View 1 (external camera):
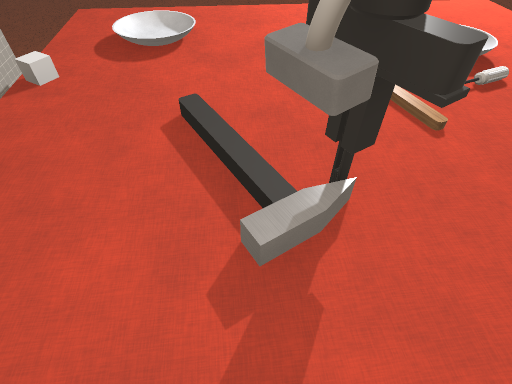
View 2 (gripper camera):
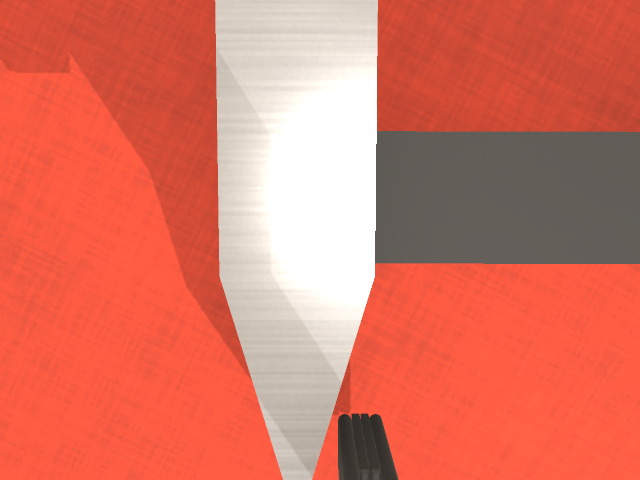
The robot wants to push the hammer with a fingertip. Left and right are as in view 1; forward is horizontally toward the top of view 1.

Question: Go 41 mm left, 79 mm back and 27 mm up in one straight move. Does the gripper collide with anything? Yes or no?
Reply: Yes
